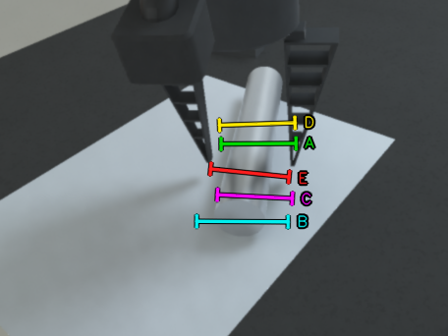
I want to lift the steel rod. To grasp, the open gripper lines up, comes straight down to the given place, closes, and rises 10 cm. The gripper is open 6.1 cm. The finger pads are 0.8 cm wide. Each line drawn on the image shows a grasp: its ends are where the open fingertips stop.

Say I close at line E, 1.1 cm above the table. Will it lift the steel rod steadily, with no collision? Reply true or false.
false
